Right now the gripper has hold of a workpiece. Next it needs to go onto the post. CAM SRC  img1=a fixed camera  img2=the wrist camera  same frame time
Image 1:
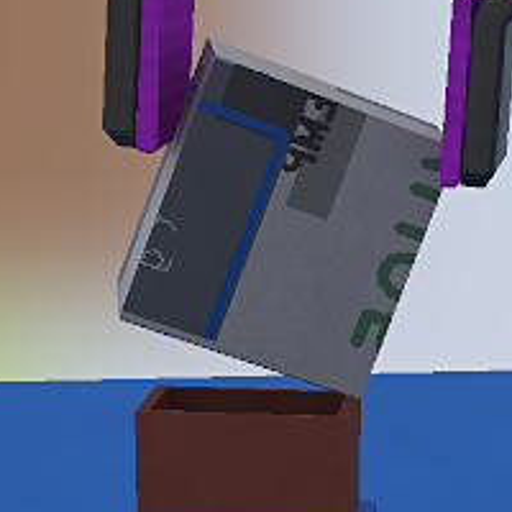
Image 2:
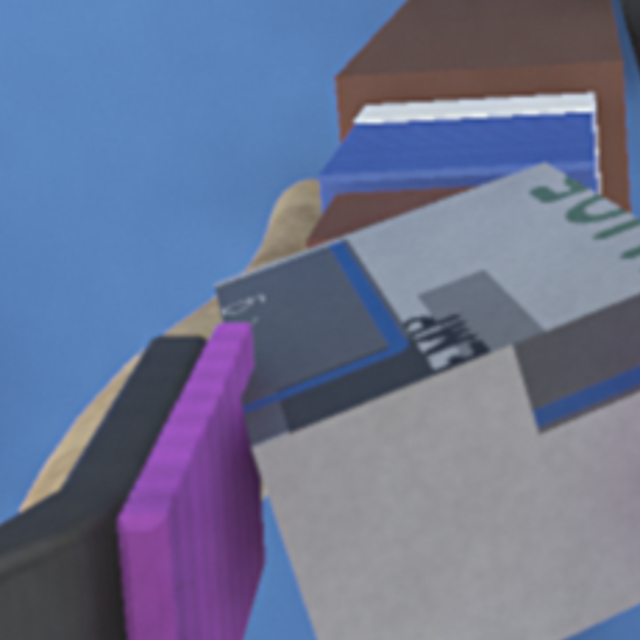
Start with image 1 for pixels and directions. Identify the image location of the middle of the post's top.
[250, 401]
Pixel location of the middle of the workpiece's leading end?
[236, 342]
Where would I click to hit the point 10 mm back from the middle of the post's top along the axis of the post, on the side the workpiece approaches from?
[249, 313]
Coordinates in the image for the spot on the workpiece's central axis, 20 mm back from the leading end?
[299, 177]
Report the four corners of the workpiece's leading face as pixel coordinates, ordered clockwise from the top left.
[114, 285], [343, 363], [360, 400], [117, 319]
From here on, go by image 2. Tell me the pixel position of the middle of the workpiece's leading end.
[416, 323]
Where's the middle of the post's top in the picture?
[448, 310]
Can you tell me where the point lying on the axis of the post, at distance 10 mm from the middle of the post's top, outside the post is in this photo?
[434, 361]
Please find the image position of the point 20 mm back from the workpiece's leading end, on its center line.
[486, 423]
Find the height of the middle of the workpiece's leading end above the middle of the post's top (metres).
0.0064
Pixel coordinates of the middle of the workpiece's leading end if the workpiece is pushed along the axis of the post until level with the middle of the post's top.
[426, 293]
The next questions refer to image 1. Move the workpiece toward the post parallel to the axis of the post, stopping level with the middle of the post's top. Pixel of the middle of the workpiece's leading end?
[237, 397]
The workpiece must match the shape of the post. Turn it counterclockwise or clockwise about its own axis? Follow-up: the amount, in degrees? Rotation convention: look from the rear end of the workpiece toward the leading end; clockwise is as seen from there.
12 degrees clockwise
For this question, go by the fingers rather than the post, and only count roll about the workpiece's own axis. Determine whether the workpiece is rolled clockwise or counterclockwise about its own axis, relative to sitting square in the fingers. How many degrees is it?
15 degrees counterclockwise
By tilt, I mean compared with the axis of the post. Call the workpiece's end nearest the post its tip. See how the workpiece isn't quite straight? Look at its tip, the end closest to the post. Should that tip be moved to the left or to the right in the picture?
Right
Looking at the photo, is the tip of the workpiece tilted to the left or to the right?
To the left.
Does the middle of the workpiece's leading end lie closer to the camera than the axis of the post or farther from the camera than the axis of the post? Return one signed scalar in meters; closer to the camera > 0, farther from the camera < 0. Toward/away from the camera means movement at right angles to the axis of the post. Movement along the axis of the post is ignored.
-0.0018
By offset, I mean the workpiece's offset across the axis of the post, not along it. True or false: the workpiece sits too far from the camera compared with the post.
True
